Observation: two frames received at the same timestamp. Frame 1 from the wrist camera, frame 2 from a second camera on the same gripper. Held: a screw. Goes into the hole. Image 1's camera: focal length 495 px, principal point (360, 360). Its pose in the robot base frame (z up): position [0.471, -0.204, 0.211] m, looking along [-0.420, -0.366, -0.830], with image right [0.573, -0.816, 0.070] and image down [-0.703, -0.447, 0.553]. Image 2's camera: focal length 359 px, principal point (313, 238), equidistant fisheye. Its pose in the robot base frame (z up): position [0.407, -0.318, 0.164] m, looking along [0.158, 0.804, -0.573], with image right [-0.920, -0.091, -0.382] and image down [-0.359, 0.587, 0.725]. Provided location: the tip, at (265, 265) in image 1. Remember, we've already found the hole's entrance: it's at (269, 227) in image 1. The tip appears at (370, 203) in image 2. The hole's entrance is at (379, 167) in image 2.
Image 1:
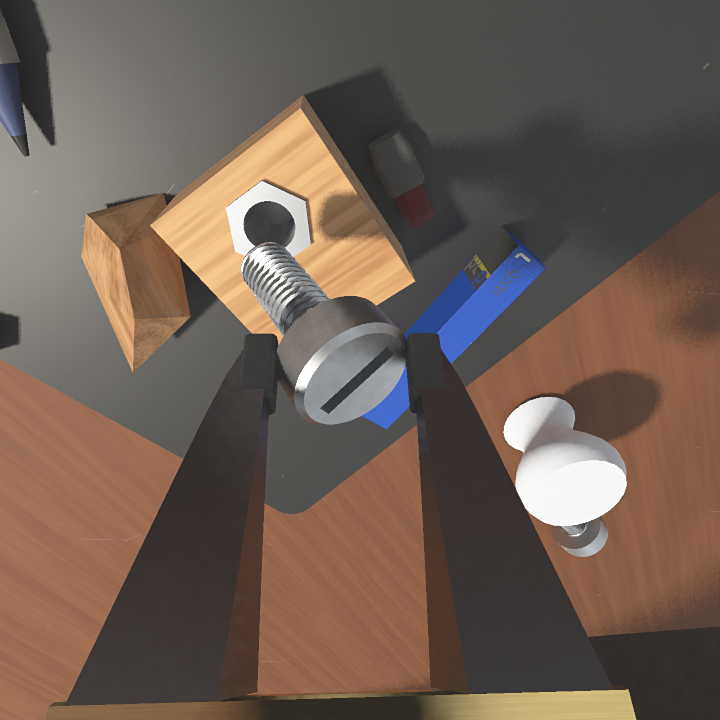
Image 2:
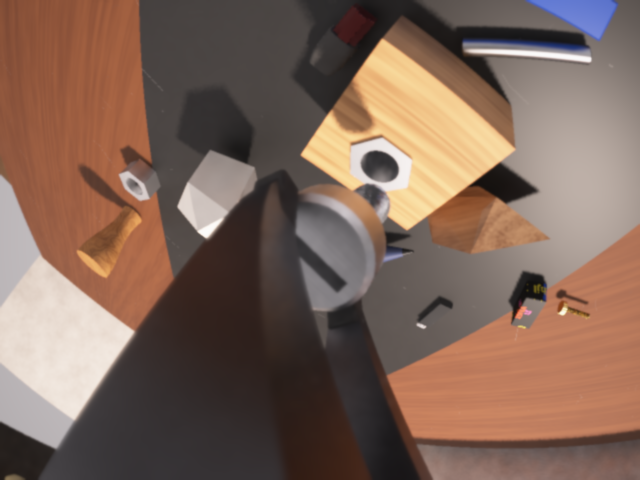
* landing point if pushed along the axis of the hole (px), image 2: (386, 165)
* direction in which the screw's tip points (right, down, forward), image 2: [0.40, -0.32, 0.86]
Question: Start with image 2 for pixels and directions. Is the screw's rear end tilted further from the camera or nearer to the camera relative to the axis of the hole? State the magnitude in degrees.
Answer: nearer, 27°
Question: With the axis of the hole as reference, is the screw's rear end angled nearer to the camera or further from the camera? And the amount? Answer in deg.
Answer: nearer, 27°
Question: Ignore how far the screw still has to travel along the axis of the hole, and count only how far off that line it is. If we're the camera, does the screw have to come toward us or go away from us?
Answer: away from us
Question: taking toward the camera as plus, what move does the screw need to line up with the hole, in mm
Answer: -2.5 mm
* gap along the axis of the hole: 24.2 mm
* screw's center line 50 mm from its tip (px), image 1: (348, 370)
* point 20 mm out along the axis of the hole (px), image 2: (366, 198)
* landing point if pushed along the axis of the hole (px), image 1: (271, 236)
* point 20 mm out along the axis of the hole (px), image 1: (264, 249)
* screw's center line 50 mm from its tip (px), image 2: (317, 251)
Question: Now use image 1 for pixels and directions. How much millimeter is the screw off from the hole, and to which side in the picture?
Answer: 1.4 mm to the right
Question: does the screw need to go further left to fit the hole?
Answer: yes
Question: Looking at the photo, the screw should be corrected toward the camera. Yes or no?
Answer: Yes
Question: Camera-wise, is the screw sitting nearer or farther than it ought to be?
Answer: farther
